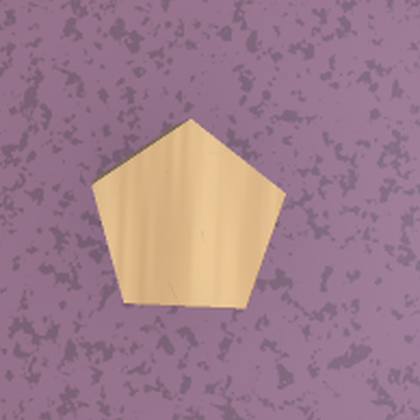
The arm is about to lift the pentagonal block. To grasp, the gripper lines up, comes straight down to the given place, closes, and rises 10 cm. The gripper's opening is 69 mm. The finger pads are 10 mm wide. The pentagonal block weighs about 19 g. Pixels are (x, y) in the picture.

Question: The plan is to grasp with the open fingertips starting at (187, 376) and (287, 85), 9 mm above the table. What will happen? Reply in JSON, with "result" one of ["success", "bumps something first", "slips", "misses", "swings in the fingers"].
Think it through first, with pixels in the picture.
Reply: Way in: clear.
The fingers overlap it by 23 mm from their tips.
Width at the pads: 29 mm
Once gripped, the pads press on it about 20° from head-on.
Weight: about 19 g
Center of mass: (180, 215), 15 mm horizontally from the middle of where it's gripped
The pads can hold that.
Answer: {"result": "success"}
